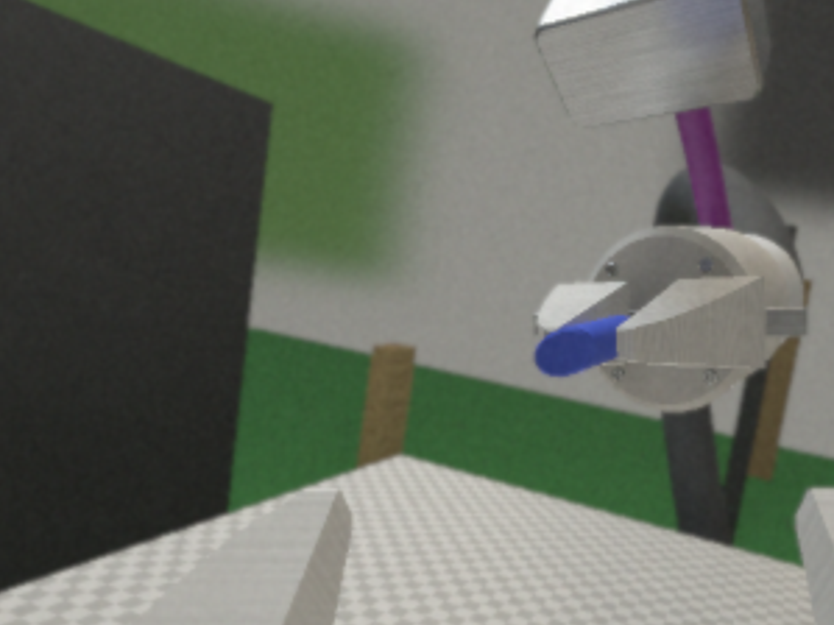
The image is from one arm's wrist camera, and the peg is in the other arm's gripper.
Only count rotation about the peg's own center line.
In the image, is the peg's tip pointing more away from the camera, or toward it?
toward
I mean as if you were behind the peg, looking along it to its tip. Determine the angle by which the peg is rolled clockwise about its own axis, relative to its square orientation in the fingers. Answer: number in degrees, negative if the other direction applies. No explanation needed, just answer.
17.7
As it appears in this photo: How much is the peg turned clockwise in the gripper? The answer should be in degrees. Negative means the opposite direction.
-17.7
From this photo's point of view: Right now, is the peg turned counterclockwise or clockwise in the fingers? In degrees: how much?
counterclockwise, 17.7°
